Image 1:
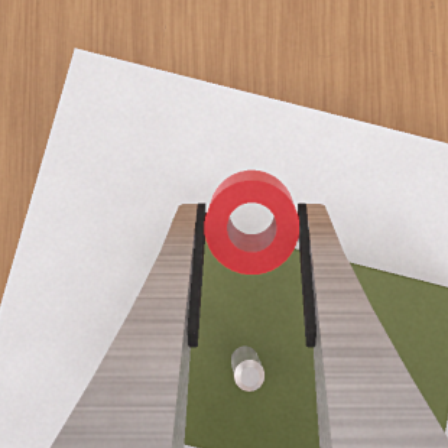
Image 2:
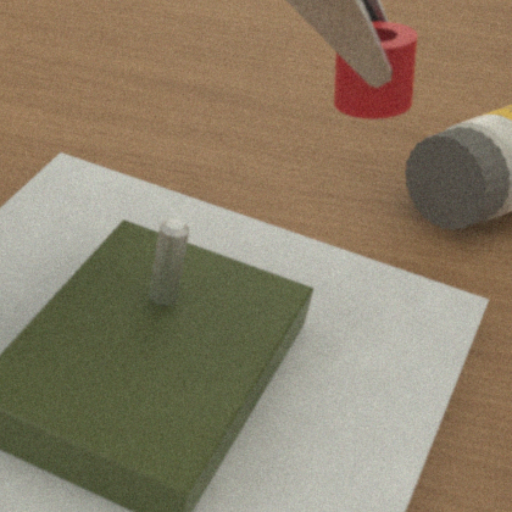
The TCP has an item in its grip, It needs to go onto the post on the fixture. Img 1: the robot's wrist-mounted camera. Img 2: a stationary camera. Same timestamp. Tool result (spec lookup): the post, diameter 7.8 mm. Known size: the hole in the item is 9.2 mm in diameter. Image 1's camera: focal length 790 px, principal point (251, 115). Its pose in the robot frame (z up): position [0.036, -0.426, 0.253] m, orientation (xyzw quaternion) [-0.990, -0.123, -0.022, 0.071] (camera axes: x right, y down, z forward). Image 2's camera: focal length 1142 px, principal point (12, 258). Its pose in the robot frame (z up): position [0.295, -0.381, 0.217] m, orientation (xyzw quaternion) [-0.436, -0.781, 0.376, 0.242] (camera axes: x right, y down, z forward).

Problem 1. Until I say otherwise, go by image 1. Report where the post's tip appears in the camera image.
(249, 376)
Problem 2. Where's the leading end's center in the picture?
(251, 212)
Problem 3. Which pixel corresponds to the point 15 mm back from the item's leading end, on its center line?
(251, 225)
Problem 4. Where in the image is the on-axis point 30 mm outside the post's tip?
(258, 403)
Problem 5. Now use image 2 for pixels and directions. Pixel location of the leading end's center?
(372, 104)
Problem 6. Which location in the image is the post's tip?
(175, 223)
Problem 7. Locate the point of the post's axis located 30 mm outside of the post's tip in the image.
(191, 124)
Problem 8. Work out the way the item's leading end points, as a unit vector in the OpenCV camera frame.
[0.11, 0.86, 0.51]
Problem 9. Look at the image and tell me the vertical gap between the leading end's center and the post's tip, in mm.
42.9 mm
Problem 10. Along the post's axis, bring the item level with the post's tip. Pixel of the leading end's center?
(332, 250)
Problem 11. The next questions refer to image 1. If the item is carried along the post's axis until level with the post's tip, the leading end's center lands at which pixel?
(241, 214)
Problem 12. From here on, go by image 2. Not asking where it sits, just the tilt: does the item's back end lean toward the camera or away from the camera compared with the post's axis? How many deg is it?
Away, 3.5°
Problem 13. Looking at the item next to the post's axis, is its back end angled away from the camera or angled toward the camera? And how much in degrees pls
Away, 3.5°
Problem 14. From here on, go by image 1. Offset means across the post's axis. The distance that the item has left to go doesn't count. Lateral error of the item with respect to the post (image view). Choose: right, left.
Left
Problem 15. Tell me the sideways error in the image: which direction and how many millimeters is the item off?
Left, 2.1 mm
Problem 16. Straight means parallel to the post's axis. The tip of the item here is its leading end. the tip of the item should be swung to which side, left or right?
left
